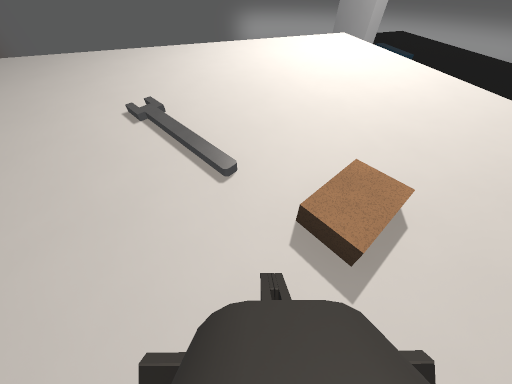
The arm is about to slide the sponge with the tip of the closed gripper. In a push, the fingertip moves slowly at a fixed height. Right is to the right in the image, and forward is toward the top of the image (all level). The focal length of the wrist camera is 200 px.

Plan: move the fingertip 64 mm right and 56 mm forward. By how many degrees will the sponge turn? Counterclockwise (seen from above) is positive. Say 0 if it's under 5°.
0
